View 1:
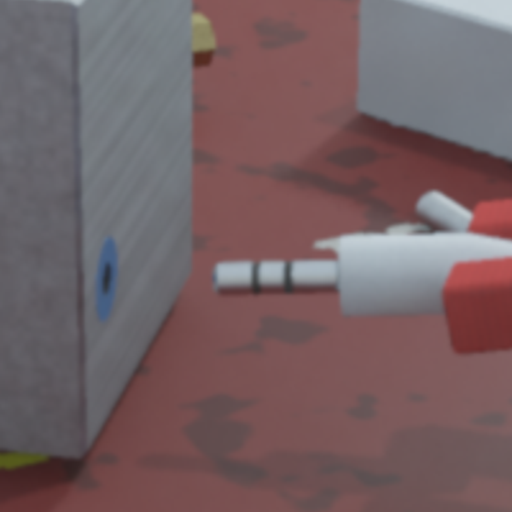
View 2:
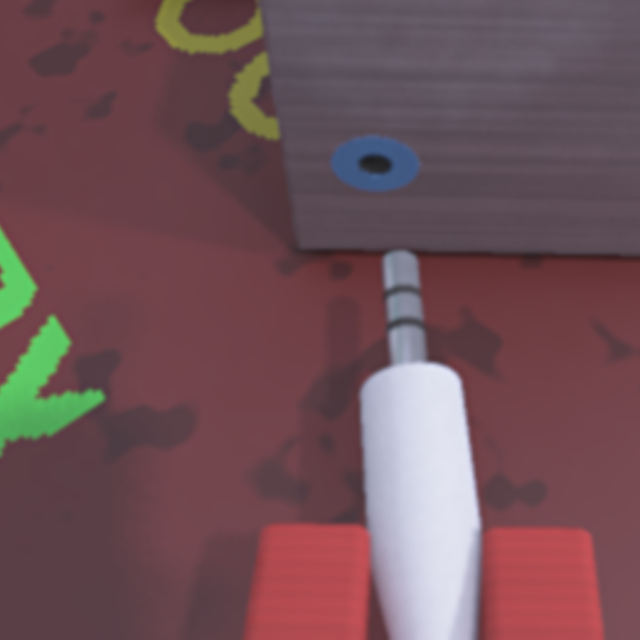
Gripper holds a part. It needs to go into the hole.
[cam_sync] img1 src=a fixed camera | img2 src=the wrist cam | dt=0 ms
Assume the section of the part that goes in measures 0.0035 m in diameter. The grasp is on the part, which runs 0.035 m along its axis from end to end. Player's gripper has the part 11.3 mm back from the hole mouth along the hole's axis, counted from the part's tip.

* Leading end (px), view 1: (214, 279)
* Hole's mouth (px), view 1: (106, 279)
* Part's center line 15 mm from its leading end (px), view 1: (351, 276)
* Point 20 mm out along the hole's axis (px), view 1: (287, 298)
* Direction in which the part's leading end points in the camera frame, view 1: [-1.00, 0.01, 0.07]
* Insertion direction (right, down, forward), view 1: [-0.98, -0.12, 0.13]
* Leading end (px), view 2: (398, 258)
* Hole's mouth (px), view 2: (375, 164)
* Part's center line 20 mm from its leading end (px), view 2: (417, 457)
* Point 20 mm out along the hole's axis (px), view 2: (361, 340)
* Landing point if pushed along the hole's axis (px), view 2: (403, 165)
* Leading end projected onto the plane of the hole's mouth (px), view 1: (113, 268)
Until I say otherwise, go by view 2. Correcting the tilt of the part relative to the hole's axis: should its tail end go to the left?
Yes
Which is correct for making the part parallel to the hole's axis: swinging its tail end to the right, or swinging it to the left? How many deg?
Left, 6.7 degrees
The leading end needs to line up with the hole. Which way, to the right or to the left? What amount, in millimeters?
Left, 2.9 mm
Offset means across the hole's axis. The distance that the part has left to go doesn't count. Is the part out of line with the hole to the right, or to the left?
right
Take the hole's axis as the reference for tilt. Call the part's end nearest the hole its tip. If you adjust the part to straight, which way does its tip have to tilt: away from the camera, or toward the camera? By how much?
Toward the camera, 5.0 degrees
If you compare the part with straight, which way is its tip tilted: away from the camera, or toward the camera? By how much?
Away from the camera, 5.0 degrees
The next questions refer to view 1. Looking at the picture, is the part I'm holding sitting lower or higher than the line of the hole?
higher
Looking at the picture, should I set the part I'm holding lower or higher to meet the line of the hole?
lower
